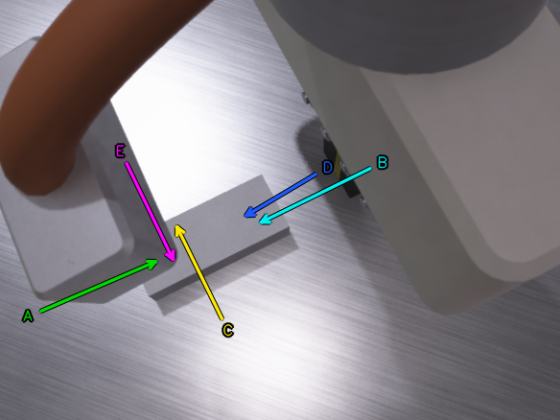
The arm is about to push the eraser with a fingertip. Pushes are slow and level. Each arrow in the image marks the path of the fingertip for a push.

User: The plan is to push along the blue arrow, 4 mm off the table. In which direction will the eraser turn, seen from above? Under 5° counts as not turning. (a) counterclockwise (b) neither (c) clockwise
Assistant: b
